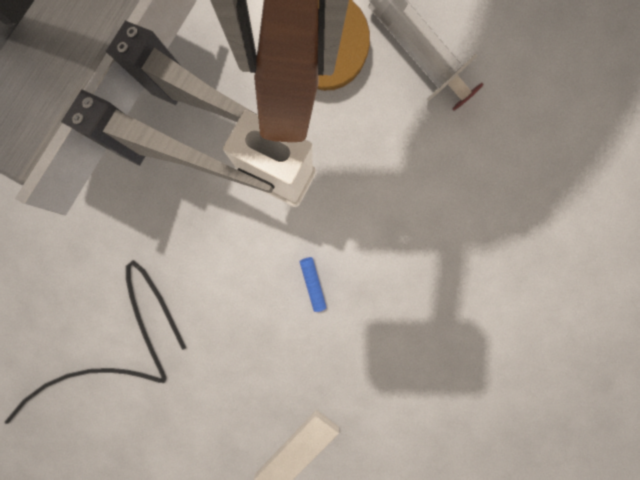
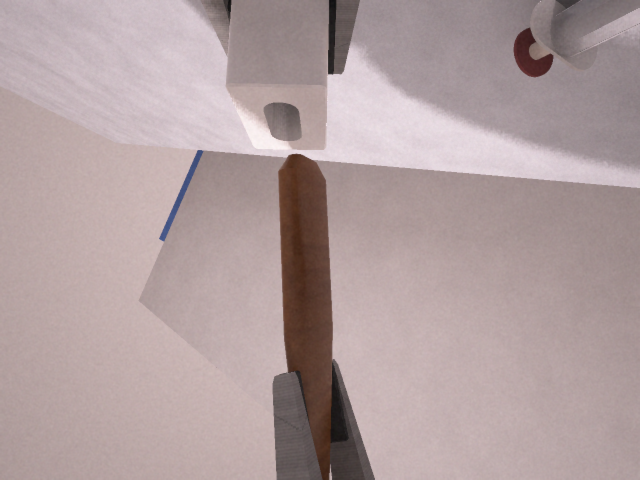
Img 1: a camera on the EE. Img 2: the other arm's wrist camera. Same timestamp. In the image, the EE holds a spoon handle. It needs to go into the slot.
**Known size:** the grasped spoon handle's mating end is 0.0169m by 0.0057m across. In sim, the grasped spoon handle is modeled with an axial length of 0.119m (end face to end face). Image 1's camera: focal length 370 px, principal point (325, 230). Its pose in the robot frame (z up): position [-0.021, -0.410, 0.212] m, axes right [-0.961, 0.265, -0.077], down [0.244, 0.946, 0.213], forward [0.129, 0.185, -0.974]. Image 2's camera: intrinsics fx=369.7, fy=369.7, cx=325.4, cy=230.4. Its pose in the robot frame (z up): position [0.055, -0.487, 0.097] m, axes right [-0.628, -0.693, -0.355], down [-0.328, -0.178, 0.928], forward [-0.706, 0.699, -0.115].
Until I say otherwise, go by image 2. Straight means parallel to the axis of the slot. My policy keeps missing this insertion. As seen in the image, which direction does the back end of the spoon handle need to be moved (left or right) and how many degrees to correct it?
Left, 4 degrees

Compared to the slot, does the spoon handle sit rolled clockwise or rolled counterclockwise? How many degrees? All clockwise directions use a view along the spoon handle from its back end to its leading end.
Counterclockwise, 25 deg

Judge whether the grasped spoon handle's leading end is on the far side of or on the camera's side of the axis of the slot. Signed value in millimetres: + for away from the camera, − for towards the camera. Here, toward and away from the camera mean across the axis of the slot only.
4.7

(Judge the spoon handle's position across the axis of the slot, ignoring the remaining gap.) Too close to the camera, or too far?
Too far.

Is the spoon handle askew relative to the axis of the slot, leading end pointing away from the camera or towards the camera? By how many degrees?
Towards, 4 deg

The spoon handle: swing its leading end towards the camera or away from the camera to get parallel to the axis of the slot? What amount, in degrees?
Away, 4 deg
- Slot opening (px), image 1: (267, 146)
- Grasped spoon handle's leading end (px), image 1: (283, 137)
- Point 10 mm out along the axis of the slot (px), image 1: (264, 136)
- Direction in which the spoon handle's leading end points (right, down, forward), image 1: [-0.14, 0.14, 0.98]
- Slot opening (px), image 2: (284, 123)
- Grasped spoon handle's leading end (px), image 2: (302, 159)
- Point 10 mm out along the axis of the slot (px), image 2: (282, 167)
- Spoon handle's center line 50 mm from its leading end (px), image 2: (312, 382)
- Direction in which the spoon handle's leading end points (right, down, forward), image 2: [-0.05, -0.99, 0.09]
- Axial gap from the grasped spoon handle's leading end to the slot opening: 6.2 mm
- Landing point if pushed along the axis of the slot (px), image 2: (303, 134)
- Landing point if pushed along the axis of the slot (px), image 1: (284, 143)
